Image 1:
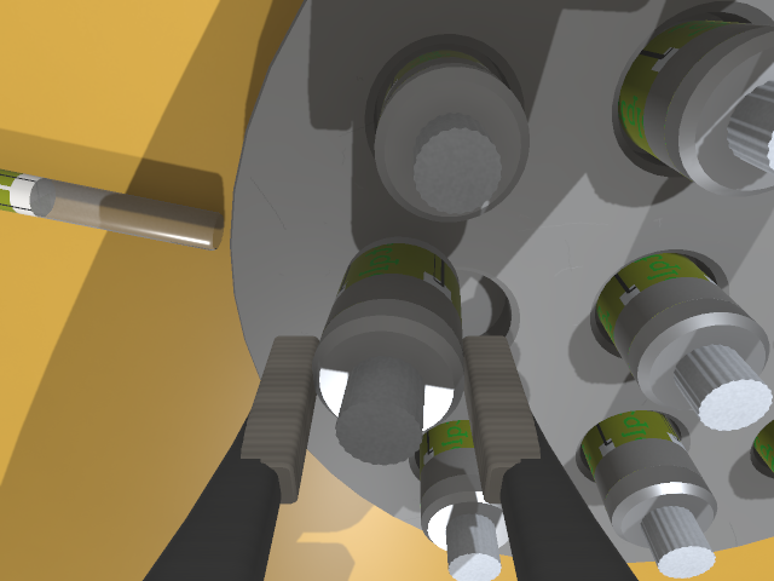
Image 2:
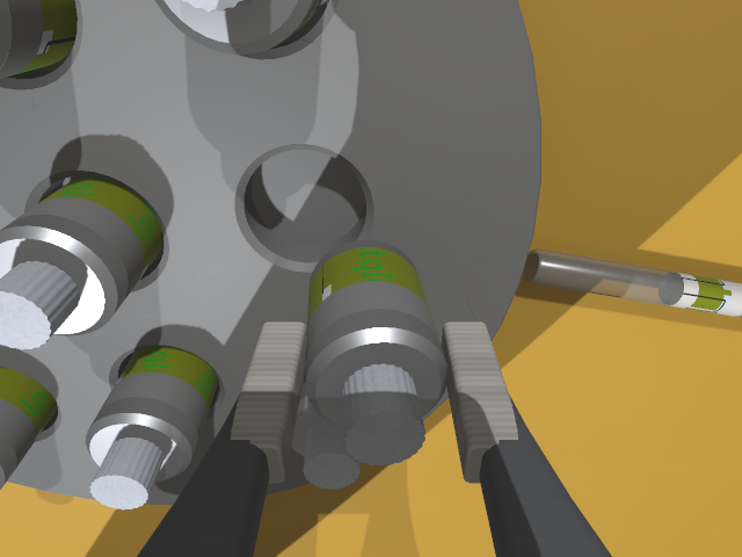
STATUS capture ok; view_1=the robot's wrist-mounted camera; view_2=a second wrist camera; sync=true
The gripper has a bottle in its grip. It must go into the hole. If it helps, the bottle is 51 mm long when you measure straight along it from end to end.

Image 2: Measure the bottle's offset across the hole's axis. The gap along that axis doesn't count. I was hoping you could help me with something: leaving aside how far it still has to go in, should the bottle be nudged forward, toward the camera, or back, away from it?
forward
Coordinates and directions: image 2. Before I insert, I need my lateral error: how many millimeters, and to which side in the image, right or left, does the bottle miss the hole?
17.3 mm, right
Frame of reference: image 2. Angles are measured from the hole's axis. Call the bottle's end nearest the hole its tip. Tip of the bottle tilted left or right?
Left
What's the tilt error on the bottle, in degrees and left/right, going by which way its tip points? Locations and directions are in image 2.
4° left
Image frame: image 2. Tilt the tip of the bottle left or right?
Right
